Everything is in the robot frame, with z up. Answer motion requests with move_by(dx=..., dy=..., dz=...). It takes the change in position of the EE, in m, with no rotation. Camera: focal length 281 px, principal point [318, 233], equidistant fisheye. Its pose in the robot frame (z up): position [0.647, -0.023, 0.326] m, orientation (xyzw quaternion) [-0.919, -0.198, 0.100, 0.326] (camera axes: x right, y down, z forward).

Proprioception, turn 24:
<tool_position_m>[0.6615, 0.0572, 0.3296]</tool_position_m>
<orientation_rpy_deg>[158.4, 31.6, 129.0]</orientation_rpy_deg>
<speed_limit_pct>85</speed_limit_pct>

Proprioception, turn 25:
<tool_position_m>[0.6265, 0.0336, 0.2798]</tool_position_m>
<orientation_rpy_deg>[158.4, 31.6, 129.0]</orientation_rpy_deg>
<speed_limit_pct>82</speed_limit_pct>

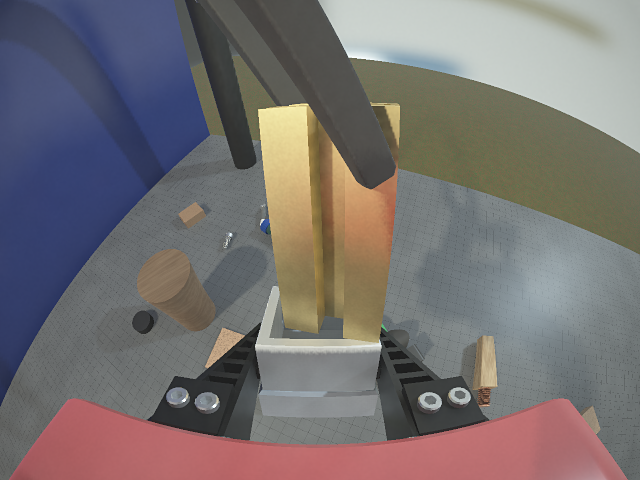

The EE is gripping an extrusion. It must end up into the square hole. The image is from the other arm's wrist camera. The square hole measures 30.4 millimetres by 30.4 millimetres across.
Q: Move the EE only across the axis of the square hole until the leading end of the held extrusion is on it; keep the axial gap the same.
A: move_by(dx=-0.0069, dy=-0.0035, dz=0.0005)
